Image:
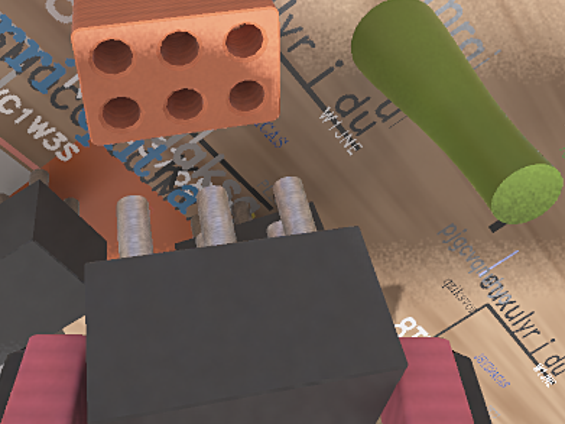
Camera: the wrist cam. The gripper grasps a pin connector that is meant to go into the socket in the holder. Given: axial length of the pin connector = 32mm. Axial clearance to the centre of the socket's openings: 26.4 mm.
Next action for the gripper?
Swing the pin connector's tail end 14° nearer to the camera, pivoting on its leading end. Twist it 3° anticlockwise, as seen from its tail end. Move the pin connector 10.4 mm nearer to the camera. Then push it straight in.
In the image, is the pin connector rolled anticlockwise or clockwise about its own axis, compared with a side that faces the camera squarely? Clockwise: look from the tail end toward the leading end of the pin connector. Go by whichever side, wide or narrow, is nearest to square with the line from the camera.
Clockwise
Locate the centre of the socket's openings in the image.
[182, 79]
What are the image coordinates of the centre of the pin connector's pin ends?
[210, 217]
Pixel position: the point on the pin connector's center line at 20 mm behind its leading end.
[232, 338]
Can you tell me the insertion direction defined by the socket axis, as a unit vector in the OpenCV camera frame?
[-0.20, -0.49, 0.85]
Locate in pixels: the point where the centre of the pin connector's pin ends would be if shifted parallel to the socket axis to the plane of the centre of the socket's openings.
[190, 125]
